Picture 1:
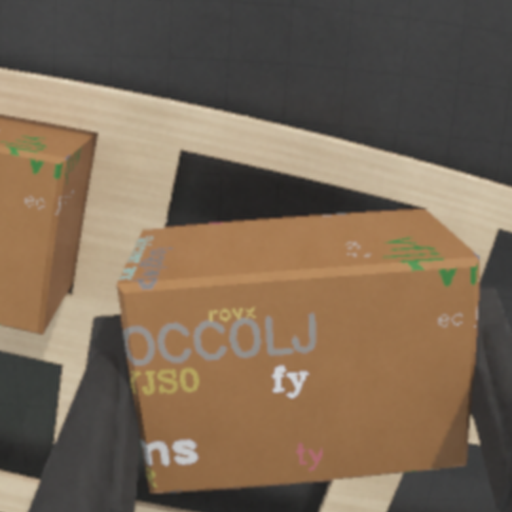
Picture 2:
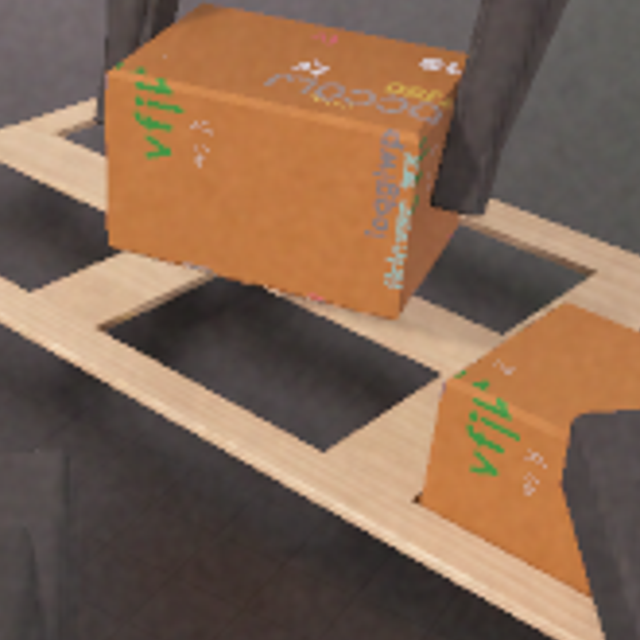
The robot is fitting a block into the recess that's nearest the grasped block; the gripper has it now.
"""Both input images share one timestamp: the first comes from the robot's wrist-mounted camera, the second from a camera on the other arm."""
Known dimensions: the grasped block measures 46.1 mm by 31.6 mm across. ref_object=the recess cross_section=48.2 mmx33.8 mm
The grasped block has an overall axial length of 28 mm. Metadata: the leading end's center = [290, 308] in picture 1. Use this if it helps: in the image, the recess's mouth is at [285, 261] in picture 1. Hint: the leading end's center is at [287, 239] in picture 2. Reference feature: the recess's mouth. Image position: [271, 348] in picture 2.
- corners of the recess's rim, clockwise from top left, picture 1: [180, 149], [428, 208], [376, 361], [146, 314]
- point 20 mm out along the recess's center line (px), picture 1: [292, 303]
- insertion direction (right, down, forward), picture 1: [-0.02, -0.40, 0.91]
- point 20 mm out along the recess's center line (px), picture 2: [282, 236]
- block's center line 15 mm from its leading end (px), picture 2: [293, 149]
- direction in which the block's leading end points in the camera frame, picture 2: [-0.04, 0.79, 0.61]
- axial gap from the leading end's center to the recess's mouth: 18.9 mm
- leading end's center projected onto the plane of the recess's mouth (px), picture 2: [276, 344]
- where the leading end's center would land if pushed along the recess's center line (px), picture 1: [283, 268]

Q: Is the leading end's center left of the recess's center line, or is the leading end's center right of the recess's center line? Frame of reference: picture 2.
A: right

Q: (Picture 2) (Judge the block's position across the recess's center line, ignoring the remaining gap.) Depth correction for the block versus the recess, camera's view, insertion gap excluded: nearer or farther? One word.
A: nearer

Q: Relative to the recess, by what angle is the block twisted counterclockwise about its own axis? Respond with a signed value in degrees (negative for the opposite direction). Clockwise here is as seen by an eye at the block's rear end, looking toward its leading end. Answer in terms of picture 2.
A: +18

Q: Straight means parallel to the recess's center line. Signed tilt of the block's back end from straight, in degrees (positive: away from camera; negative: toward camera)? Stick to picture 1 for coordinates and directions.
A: -3°

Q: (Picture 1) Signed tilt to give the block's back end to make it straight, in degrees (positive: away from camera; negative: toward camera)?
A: +3°
